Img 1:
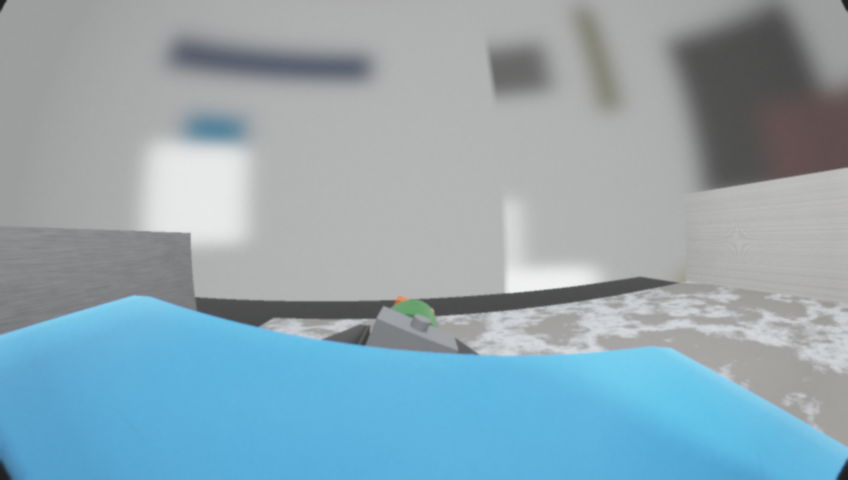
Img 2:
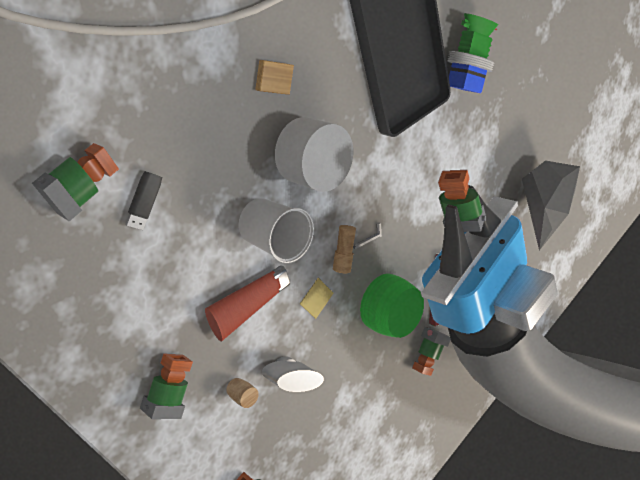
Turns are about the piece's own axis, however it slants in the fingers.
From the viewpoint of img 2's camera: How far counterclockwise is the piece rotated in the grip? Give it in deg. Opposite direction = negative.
18
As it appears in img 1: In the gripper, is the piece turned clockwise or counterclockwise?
clockwise
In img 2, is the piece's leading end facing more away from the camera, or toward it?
toward
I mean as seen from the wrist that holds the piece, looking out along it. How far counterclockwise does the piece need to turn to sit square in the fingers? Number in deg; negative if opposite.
18
